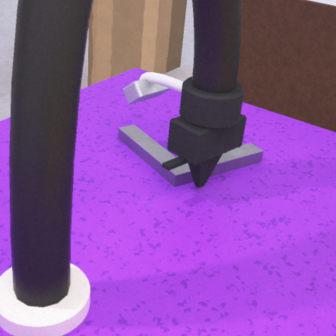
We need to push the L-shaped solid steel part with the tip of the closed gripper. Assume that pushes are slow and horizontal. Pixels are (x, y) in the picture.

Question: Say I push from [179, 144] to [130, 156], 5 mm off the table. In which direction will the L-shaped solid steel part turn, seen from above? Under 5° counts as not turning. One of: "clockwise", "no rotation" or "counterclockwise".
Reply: counterclockwise

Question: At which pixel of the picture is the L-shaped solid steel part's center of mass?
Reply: [184, 157]

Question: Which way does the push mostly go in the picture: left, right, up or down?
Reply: left
